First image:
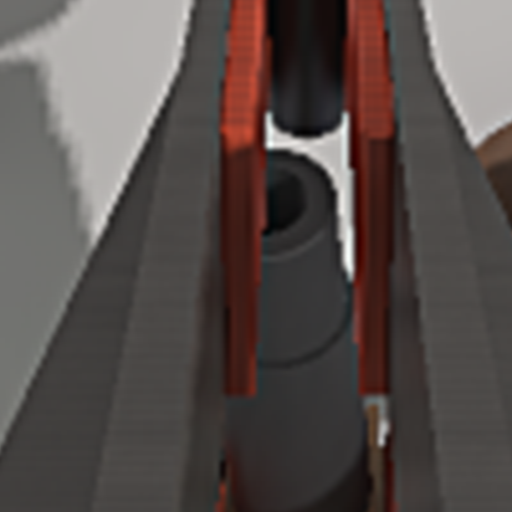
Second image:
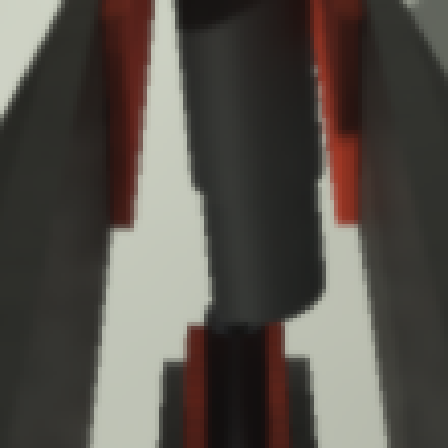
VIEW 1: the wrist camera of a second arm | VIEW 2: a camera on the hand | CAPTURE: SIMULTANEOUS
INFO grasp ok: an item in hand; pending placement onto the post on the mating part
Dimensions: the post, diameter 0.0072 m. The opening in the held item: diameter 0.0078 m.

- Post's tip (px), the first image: (307, 119)
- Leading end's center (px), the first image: (266, 200)
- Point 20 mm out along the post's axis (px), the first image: (307, 282)
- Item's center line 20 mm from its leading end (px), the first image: (284, 342)
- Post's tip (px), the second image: (235, 306)
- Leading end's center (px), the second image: (268, 287)
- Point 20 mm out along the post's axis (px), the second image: (232, 153)
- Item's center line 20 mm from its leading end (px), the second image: (252, 118)
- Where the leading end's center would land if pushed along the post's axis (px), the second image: (268, 332)
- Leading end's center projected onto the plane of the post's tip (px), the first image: (265, 150)
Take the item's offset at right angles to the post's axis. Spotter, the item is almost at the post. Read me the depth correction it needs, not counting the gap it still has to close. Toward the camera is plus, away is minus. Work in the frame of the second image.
-4.0 mm
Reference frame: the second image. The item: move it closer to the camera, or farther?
Farther
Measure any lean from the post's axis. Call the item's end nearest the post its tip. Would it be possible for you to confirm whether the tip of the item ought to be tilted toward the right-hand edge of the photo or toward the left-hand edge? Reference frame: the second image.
It ought to be tilted toward the left-hand edge.
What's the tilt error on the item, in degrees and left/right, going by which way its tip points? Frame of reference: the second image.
4° right
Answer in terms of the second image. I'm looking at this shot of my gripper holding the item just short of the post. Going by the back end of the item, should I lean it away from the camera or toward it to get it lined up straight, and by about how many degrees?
Toward the camera, 6°
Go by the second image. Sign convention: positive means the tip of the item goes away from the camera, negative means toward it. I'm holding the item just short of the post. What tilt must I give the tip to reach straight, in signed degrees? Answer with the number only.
6
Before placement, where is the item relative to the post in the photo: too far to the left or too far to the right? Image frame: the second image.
It's too far to the right.
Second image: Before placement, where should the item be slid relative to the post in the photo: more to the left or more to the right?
It should be slid more to the left.
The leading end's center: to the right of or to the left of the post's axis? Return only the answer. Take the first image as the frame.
Left
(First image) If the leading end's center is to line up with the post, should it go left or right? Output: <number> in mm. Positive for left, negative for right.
-3.8
